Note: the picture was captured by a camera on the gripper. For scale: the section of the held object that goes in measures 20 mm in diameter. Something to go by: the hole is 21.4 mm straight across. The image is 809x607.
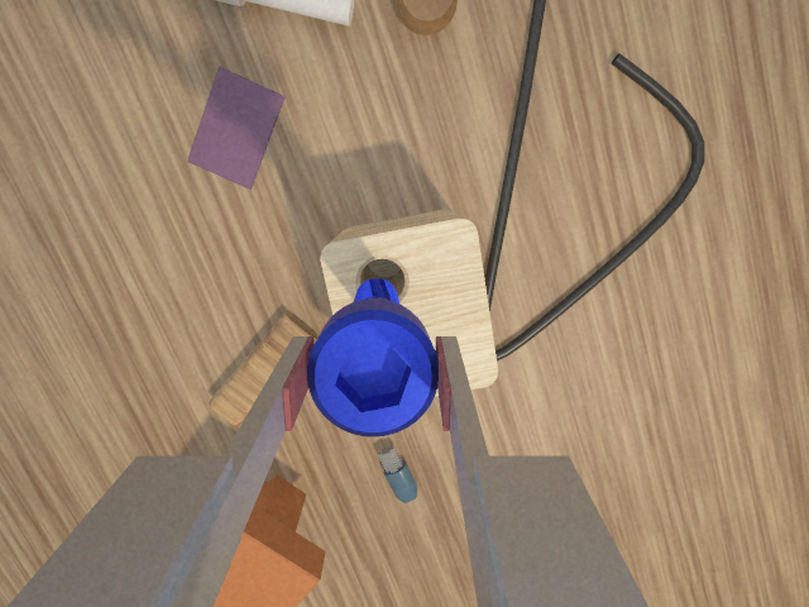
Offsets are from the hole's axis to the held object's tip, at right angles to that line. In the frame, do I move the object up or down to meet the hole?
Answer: up

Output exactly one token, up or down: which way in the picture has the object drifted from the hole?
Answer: down

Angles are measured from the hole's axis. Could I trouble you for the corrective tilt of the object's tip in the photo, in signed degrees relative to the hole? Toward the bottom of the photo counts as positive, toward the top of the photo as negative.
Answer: -4°

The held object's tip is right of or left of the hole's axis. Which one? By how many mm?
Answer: Left, 3 mm

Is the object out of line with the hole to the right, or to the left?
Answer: left

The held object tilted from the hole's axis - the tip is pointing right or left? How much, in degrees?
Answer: Left, 2°

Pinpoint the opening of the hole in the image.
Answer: (382, 282)

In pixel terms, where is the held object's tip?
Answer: (376, 298)

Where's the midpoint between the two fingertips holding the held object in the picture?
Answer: (375, 353)

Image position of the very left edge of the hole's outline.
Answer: (359, 282)

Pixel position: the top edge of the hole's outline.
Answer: (382, 259)

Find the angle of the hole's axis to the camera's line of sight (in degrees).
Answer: 11°

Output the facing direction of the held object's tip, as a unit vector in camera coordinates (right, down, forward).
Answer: [-0.05, -0.17, 0.98]

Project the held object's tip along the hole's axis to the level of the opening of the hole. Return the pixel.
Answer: (377, 295)
